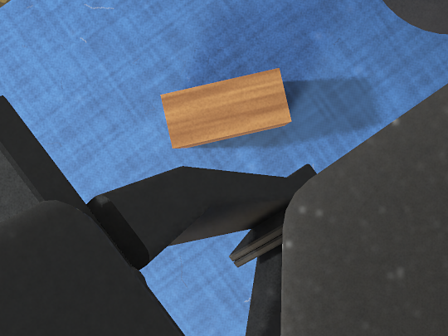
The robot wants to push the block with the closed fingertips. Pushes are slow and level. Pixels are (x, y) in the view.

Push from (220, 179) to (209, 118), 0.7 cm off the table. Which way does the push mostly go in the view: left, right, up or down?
up

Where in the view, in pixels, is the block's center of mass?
(228, 111)

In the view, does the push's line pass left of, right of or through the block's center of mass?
Left of it

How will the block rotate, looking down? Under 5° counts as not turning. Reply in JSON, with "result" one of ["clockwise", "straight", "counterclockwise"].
{"result": "clockwise"}
